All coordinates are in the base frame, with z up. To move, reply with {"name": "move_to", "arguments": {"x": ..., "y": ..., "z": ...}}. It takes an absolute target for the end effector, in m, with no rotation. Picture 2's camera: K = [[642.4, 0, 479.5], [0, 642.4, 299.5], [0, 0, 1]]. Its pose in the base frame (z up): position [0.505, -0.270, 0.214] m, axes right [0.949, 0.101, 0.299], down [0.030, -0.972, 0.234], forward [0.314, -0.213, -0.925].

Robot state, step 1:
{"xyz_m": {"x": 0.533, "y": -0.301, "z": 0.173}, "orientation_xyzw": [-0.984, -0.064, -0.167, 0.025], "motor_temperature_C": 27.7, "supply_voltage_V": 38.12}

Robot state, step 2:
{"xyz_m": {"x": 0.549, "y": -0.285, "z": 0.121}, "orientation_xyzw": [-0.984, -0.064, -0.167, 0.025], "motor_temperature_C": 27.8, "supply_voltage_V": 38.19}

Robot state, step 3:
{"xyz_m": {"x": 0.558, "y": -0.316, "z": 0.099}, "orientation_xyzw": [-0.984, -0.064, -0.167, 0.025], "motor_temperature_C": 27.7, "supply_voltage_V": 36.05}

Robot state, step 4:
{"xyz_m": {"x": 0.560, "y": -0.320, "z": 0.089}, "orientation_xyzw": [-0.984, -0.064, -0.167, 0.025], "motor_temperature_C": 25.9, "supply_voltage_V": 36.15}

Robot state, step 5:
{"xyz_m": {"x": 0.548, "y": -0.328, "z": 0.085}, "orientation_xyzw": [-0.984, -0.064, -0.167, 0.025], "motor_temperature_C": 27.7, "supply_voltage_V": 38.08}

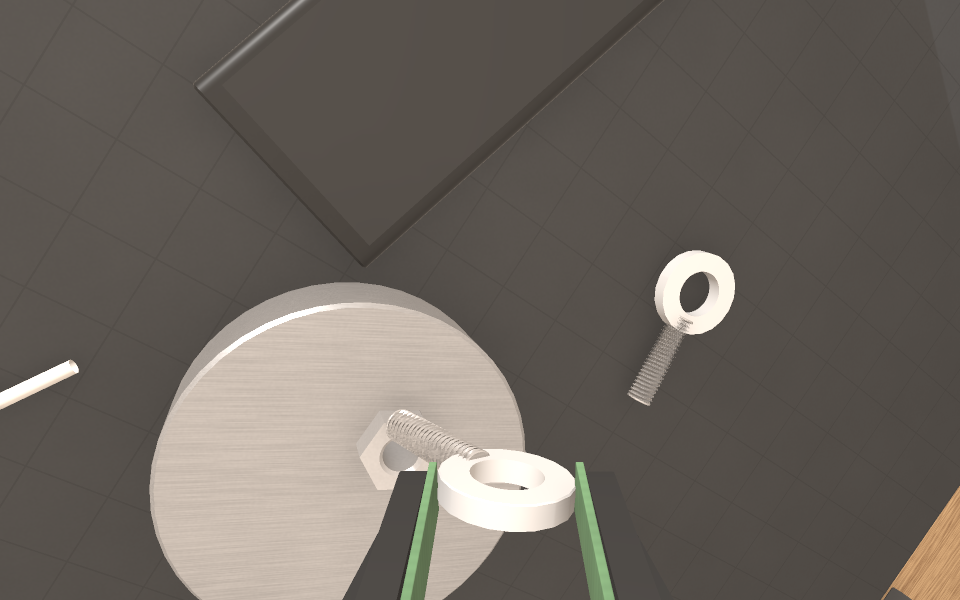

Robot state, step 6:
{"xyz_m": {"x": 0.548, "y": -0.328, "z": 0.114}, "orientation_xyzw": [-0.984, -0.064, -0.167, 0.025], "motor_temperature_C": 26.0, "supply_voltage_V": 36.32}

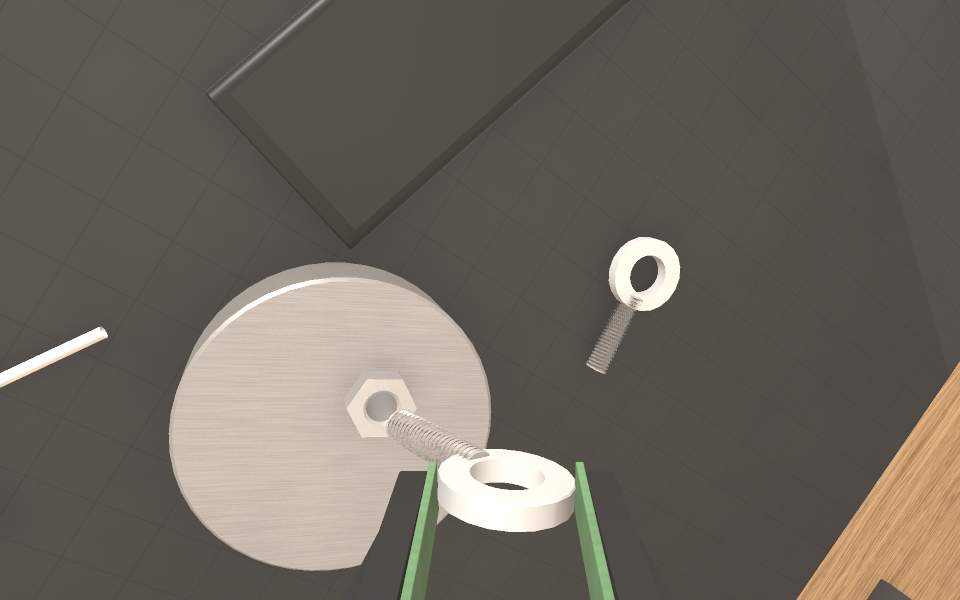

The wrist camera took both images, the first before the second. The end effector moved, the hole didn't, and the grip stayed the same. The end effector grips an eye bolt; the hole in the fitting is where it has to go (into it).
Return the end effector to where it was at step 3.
{"name": "move_to", "arguments": {"x": 0.558, "y": -0.316, "z": 0.099}}
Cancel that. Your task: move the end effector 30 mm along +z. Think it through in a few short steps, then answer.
Now at {"x": 0.548, "y": -0.328, "z": 0.114}
Move by {"x": 0.000, "y": 0.000, "z": 0.030}
x: 0.548 + 0.000 = 0.548
y: -0.328 + 0.000 = -0.328
z: 0.114 + 0.030 = 0.144
Final answer: {"name": "move_to", "arguments": {"x": 0.548, "y": -0.328, "z": 0.144}}
